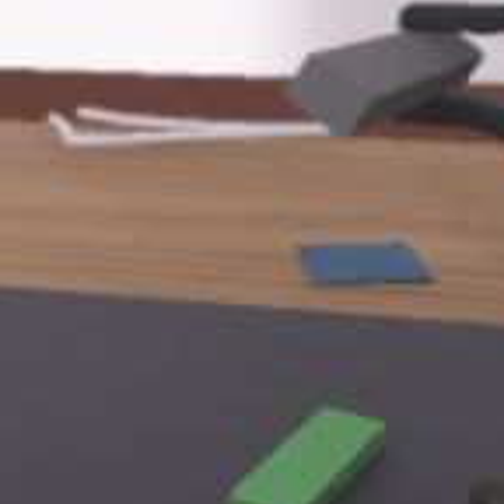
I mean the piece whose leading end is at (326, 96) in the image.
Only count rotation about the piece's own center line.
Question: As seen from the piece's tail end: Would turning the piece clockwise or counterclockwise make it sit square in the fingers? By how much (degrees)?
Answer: clockwise, 31°
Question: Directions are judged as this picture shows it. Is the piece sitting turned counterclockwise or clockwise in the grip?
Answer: clockwise
